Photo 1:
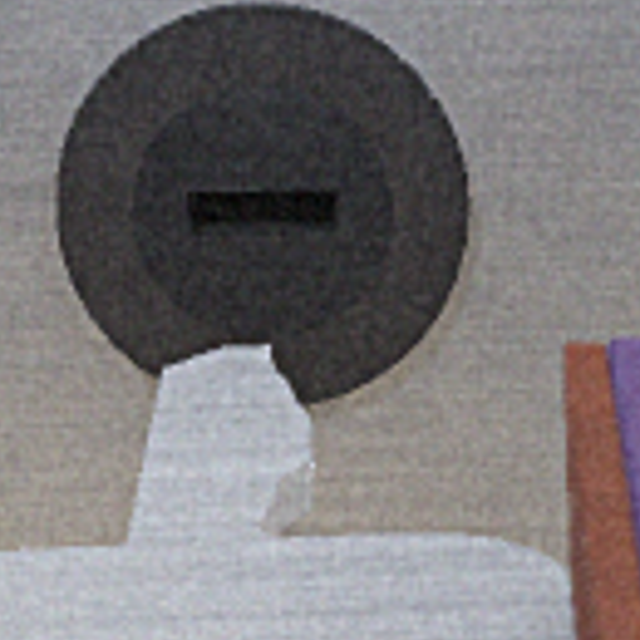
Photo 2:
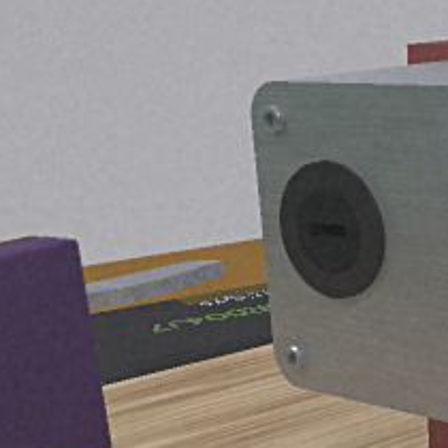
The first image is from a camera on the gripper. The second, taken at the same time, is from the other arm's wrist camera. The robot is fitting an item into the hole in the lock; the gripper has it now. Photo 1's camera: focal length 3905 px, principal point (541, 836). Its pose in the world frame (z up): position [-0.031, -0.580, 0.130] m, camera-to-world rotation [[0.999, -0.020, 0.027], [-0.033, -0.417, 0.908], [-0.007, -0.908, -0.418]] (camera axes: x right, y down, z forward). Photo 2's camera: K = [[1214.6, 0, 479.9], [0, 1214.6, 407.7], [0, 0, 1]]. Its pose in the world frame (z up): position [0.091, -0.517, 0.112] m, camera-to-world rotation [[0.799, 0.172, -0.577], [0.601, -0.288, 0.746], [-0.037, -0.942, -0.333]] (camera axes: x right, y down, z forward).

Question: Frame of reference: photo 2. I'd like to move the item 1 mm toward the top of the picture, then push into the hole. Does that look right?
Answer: Yes. It's already straight, so go ahead.
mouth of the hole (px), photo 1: (262, 213)
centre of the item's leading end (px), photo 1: (248, 369)
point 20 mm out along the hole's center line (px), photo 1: (248, 330)
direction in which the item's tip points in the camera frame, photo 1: [-0.03, -0.40, 0.92]
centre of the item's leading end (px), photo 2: (218, 267)
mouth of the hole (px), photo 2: (328, 231)
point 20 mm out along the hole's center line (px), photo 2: (229, 256)
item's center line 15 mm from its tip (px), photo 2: (129, 288)
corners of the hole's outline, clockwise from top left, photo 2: (309, 221), (345, 225), (347, 241), (311, 236)
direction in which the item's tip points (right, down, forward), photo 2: [0.60, -0.27, 0.75]
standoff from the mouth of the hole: 22 mm
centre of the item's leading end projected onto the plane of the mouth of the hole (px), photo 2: (328, 238)
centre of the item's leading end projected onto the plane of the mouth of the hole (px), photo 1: (263, 234)
